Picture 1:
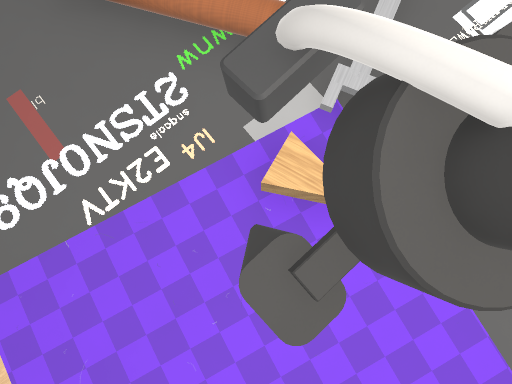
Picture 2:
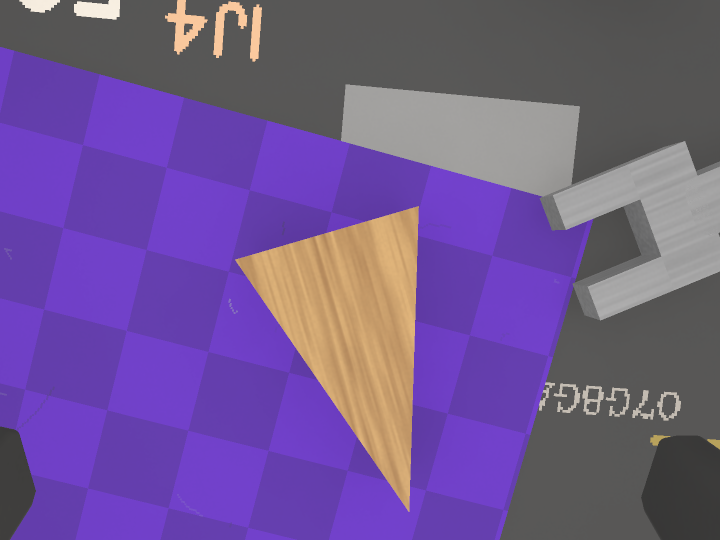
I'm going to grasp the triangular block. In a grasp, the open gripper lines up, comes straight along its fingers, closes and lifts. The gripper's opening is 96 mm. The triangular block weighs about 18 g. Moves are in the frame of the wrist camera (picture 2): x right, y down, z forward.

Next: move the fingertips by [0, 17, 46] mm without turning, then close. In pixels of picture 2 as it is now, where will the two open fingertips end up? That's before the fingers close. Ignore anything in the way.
[148, 463] and [547, 467]

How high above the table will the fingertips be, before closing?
11 mm

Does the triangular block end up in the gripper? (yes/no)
yes
